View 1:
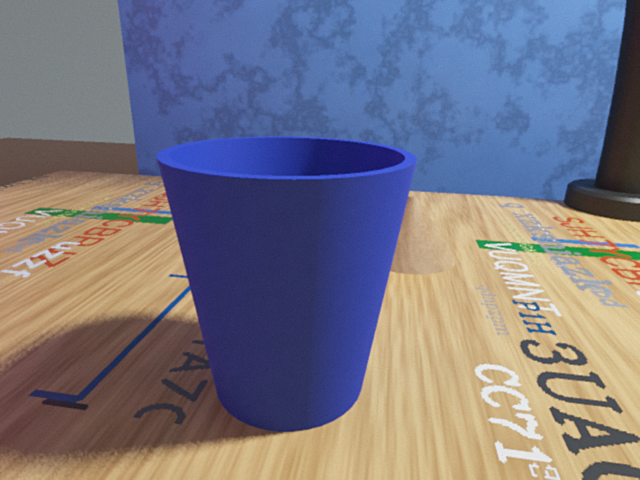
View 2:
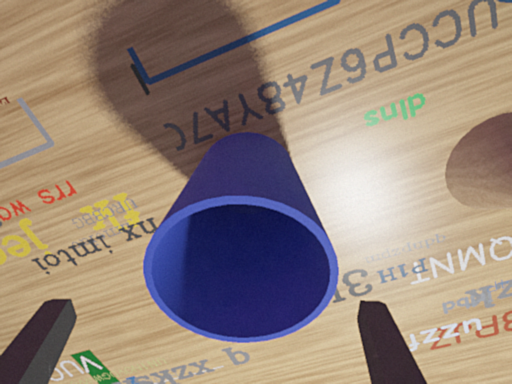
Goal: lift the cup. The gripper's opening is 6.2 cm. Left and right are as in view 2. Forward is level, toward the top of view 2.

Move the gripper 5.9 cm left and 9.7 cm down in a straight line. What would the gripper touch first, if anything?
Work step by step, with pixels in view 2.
Path of the gripper's tip: (215, 308) to (98, 133)
Height above the table: 15.1 cm to 5.4 cm
Nothing is in the way.
Answer: Nothing
